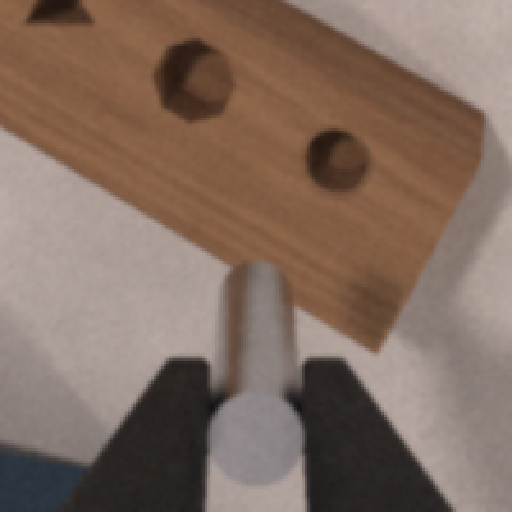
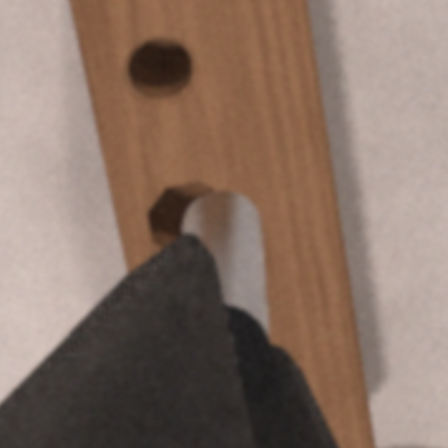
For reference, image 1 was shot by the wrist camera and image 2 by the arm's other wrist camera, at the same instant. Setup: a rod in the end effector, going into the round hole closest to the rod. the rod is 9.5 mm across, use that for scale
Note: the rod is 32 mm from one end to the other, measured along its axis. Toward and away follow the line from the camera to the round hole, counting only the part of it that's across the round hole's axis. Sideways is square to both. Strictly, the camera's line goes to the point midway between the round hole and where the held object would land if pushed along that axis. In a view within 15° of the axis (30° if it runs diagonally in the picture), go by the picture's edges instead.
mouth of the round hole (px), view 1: (334, 162)
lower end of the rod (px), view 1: (256, 299)
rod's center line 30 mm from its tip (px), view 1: (256, 428)
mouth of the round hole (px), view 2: (161, 71)
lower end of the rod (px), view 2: (222, 228)
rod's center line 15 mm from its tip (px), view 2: (221, 279)
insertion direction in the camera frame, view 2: [-0.09, -0.29, 0.95]
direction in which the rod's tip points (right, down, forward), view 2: [0.03, -0.14, 0.99]
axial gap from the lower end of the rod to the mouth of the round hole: 45.2 mm
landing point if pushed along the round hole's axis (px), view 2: (188, 78)
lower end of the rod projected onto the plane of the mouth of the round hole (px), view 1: (312, 177)
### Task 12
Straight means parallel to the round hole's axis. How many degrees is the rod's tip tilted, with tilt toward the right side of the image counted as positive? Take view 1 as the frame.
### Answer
-10°
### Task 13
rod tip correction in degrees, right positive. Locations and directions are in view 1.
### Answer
10
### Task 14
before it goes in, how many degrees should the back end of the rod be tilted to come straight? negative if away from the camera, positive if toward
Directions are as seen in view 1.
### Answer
-5°
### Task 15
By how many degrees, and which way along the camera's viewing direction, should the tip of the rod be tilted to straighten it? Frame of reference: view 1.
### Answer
5° toward the camera
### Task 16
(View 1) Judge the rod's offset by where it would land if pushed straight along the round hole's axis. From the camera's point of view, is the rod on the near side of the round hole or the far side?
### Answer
The far side.
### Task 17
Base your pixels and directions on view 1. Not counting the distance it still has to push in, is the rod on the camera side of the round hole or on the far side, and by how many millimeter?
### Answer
On the far side, 3.8 mm.
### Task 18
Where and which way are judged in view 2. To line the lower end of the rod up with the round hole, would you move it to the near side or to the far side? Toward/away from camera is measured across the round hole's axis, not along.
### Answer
near side
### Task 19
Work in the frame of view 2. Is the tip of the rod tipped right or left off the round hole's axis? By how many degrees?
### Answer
right, 5 degrees
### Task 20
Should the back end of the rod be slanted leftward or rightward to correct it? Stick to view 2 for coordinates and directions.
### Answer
It should be slanted rightward.
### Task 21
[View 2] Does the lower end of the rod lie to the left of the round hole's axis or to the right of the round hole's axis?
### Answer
right
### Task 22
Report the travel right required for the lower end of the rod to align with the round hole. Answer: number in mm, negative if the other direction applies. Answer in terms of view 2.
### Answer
-3.9
